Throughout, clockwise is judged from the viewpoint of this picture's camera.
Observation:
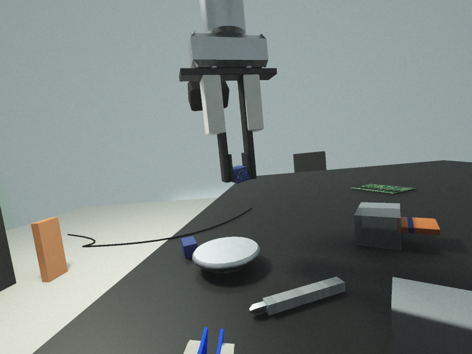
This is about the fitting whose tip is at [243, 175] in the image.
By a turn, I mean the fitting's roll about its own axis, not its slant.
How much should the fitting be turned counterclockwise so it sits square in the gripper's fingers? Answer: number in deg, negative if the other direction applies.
-11
